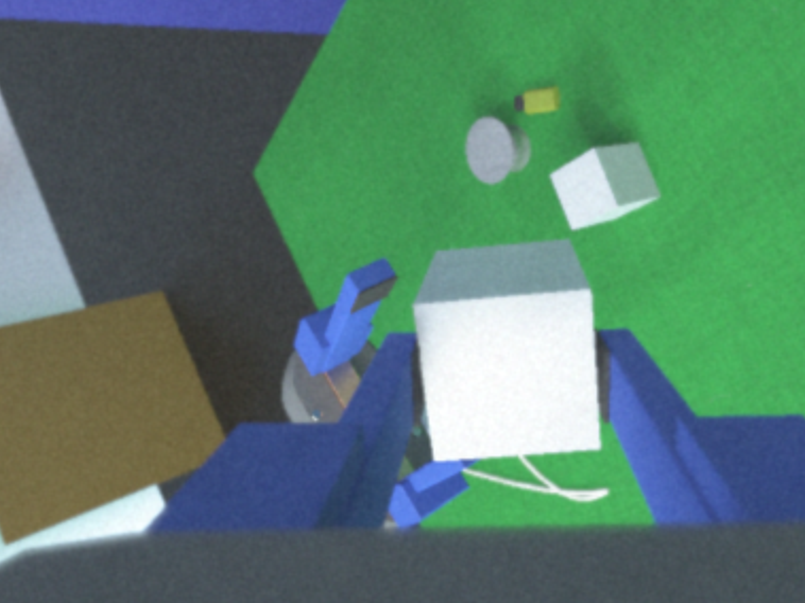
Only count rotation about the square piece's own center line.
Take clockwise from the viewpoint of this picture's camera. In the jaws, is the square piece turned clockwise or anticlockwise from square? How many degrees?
5 deg anticlockwise
